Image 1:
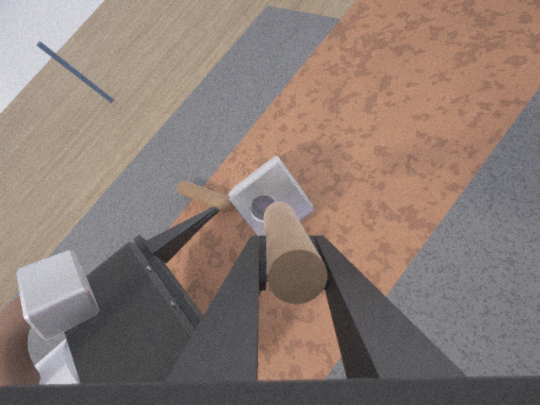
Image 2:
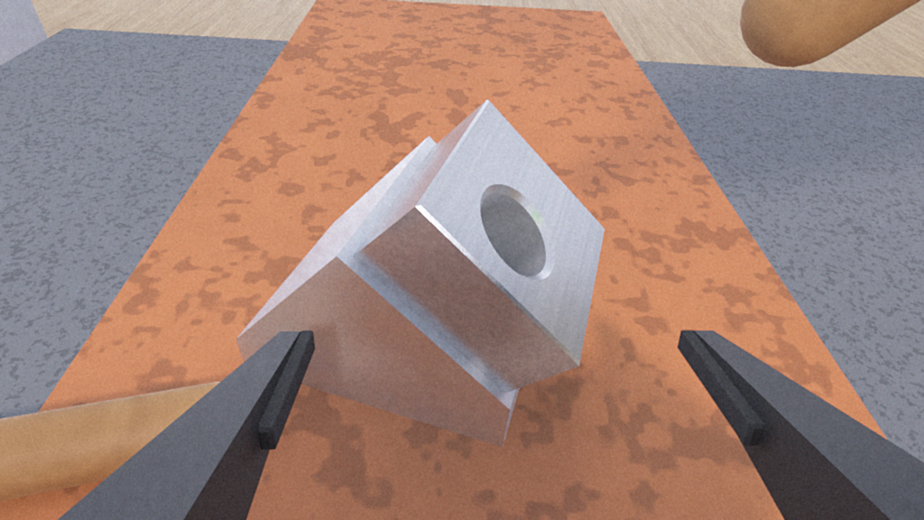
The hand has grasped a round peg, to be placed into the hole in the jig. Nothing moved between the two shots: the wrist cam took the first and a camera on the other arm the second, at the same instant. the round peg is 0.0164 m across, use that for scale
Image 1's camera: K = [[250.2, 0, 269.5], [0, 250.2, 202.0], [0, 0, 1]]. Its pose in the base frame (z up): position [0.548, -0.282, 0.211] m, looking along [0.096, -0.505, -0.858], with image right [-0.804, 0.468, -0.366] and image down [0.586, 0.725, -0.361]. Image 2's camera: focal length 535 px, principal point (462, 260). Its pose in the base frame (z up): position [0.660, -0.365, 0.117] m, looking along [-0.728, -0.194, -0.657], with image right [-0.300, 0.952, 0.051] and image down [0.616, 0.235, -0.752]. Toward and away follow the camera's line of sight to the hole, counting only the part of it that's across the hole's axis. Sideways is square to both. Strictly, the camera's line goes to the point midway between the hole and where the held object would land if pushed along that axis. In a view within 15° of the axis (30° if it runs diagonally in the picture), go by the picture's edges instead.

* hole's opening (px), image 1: (263, 208)
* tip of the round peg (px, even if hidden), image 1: (278, 213)
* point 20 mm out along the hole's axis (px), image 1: (264, 214)
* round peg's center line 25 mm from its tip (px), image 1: (282, 226)
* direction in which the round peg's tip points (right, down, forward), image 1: [-0.04, -0.20, 0.98]
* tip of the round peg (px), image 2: (747, 45)
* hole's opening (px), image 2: (519, 230)
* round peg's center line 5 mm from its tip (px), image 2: (779, 24)
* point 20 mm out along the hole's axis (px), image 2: (598, 181)
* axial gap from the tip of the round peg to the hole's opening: 49.7 mm
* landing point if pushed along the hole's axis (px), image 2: (524, 195)
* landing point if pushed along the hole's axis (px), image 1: (274, 197)
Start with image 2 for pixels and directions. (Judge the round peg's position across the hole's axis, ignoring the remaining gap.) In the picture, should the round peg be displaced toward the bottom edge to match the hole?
Yes
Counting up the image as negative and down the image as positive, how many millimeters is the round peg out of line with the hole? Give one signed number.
-5.7 mm
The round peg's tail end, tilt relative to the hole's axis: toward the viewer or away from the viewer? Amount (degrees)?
1° away
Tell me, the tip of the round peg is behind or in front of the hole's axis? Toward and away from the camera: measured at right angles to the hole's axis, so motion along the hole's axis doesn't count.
behind
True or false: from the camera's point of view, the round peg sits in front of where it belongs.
False
